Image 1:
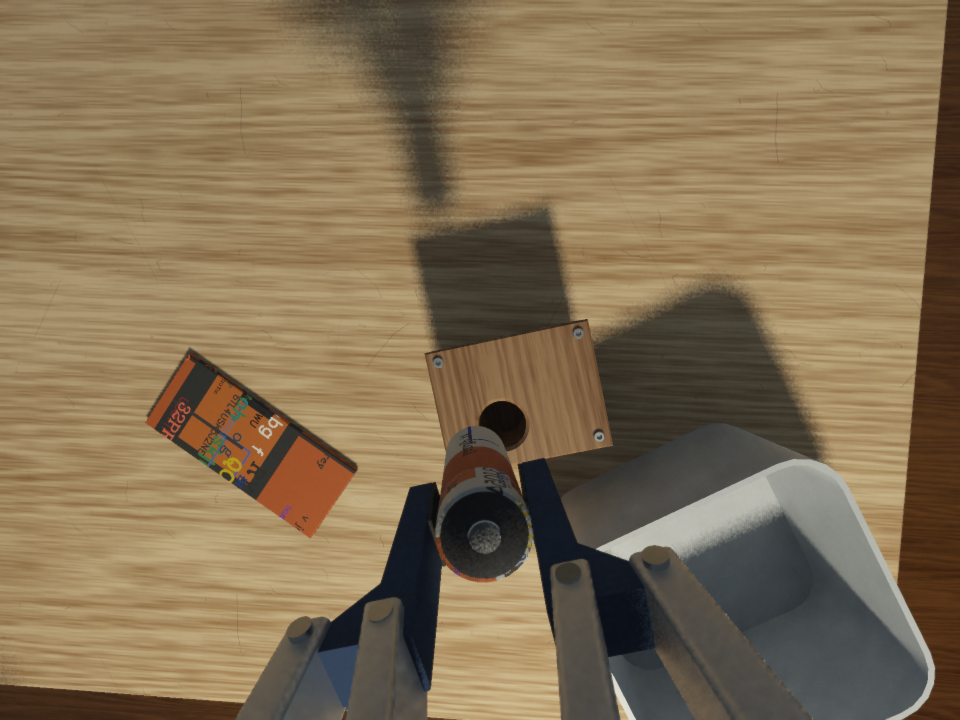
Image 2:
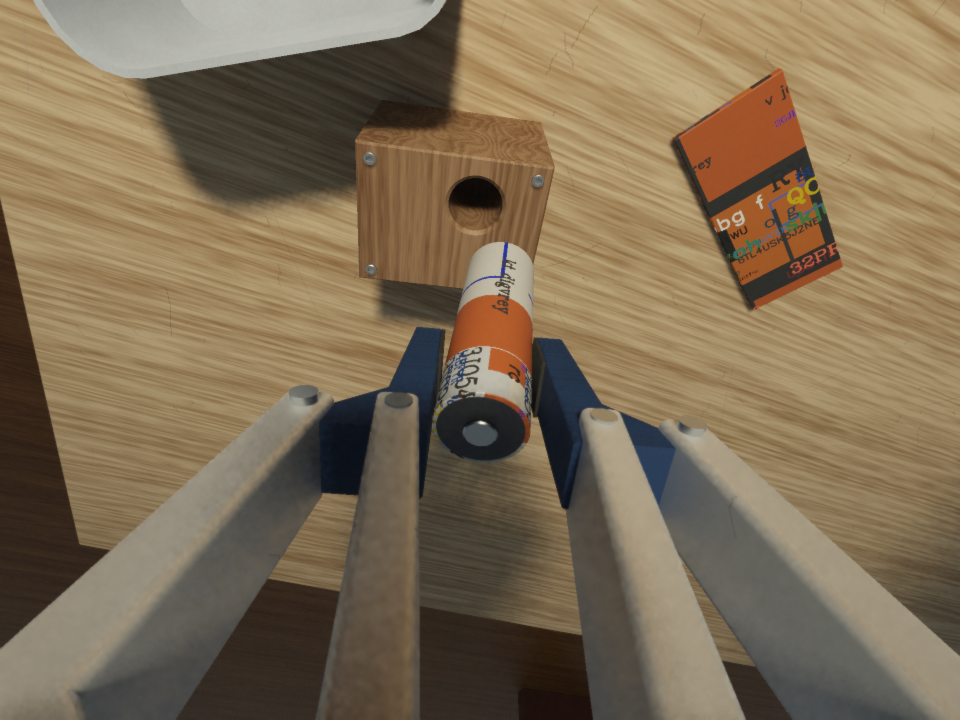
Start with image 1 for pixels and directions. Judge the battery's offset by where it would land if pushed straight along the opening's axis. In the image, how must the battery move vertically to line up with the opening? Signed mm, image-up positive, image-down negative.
+1.7 mm
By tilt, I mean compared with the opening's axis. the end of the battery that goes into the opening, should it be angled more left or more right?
right
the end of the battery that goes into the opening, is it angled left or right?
left
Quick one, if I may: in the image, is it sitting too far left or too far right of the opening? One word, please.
left
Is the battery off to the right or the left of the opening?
It's off to the left.
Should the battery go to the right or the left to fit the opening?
It should go to the right.
